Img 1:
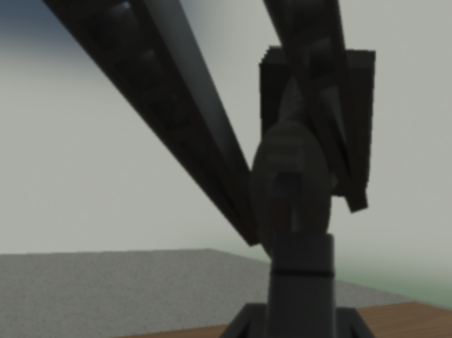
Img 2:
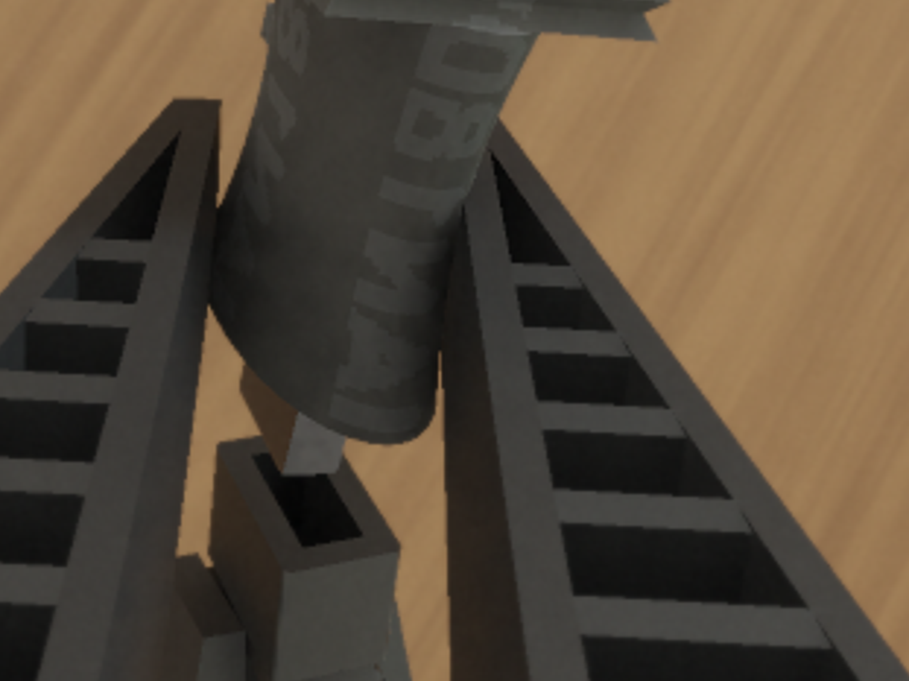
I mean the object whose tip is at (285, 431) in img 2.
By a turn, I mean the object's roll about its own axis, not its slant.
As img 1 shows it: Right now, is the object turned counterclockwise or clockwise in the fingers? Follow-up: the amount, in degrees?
Clockwise, 21°
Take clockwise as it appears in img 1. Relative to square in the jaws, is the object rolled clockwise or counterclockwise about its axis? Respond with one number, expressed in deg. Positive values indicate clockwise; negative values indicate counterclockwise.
21
